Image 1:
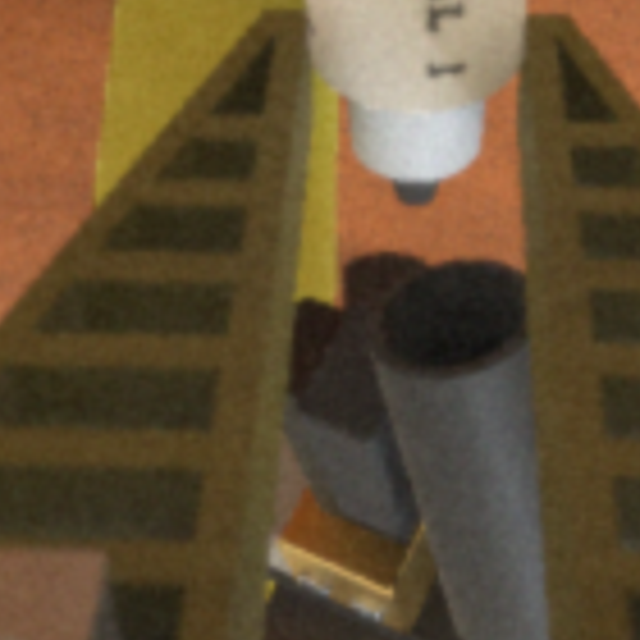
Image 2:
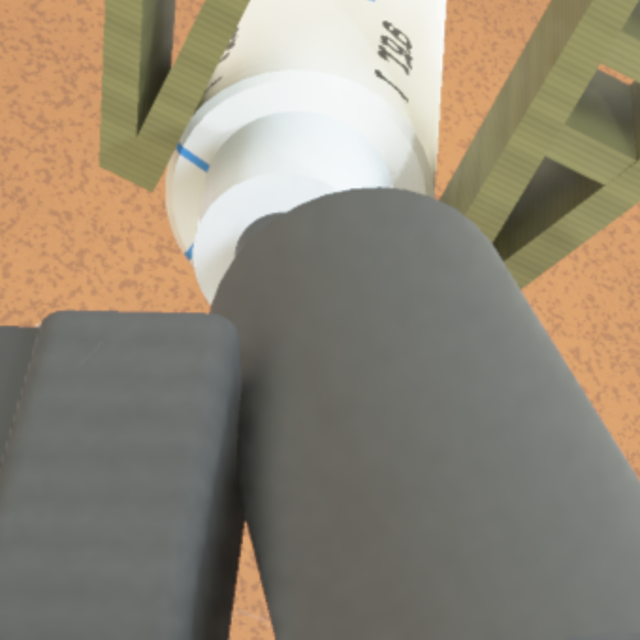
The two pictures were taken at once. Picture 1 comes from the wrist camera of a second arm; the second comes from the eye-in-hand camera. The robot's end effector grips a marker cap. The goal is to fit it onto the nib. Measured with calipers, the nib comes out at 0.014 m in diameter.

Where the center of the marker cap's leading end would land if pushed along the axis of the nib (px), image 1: x=455, y=234
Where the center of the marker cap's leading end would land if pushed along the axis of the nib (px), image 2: x=371, y=252
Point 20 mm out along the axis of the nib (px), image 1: x=415, y=330
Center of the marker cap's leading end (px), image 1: x=453, y=313
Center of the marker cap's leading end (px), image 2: x=361, y=329
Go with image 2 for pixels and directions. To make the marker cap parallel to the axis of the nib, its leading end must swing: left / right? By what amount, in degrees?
Right, 13.9°
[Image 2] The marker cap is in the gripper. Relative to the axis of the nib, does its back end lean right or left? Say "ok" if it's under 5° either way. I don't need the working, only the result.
Right
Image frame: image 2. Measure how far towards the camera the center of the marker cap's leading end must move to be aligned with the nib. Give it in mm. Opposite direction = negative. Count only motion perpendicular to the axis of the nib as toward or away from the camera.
-4.7
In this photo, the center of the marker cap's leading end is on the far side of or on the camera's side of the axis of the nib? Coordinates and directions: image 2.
Camera's side
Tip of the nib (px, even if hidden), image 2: x=275, y=303
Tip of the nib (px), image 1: x=415, y=192
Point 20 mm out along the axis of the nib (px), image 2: x=238, y=462
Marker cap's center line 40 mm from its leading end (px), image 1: x=522, y=576
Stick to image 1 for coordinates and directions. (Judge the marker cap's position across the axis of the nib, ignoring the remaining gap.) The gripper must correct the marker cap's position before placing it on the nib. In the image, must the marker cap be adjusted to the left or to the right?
To the left
